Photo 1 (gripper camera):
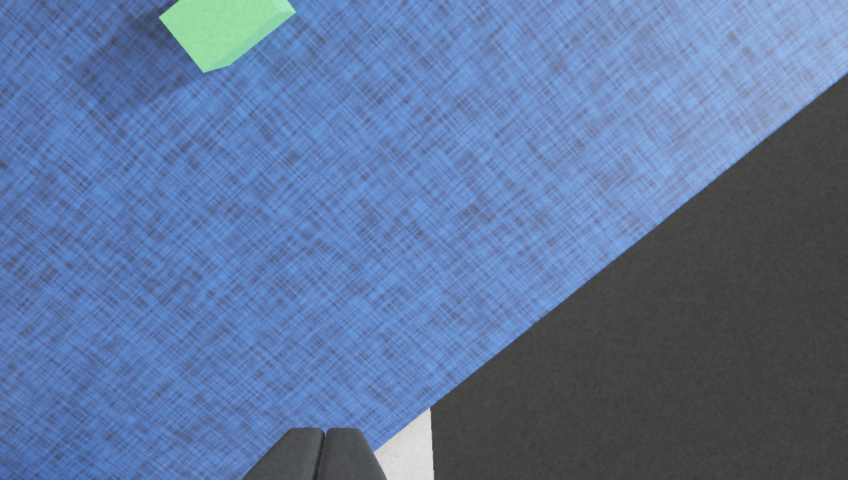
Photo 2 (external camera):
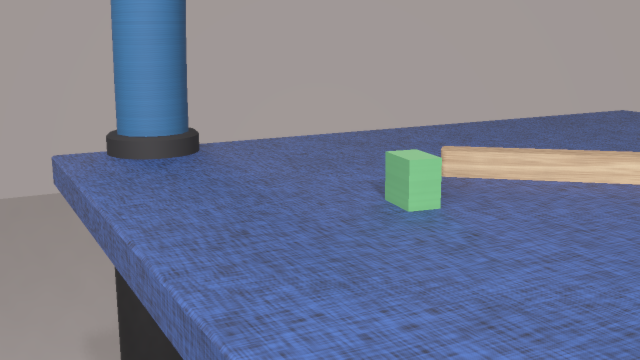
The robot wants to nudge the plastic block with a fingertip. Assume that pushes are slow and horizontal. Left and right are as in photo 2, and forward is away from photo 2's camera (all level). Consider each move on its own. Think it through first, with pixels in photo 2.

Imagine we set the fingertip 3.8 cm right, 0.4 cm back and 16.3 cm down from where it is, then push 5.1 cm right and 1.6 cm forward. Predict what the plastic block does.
Center of mass: [412, 179]
Path: [340, 189] to [415, 184]
Looking along the push, its line passes 1.7 cm right of the center of mass.
Pushing on the right turns it counterclockwise.
Answer: It slides, and turns counterclockwise by about 35° (seen from above).

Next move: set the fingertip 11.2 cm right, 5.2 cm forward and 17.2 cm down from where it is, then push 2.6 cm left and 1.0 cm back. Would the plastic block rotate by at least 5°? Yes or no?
Center of mass: [412, 179]
Path: [441, 184] to [406, 187]
Looking along the push, its line passes 1.2 cm right of the center of mass.
Pushing on the right turns it counterclockwise.
Answer: Yes

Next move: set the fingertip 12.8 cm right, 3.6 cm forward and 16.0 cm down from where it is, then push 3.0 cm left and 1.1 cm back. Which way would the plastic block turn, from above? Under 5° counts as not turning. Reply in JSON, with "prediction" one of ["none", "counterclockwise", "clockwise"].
Center of mass: [412, 179]
Path: [468, 172] to [428, 176]
Looking along the push, its line passes 0.8 cm left of the center of mass.
Pushing on the left turns it clockwise.
Answer: {"prediction": "clockwise"}

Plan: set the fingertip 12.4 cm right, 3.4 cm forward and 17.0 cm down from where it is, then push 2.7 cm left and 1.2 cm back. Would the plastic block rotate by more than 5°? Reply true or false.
Center of mass: [412, 179]
Path: [462, 186] to [426, 190]
Looking along the push, its line passes 1.1 cm left of the center of mass.
Pushing on the left turns it clockwise.
Answer: true

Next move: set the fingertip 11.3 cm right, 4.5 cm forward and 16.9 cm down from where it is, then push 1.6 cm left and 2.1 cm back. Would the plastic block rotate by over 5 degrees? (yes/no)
Center of mass: [412, 179]
Path: [443, 182] to [425, 189]
Looking along the push, its line passes 1.0 cm left of the center of mass.
Pushing on the left turns it clockwise.
Answer: yes
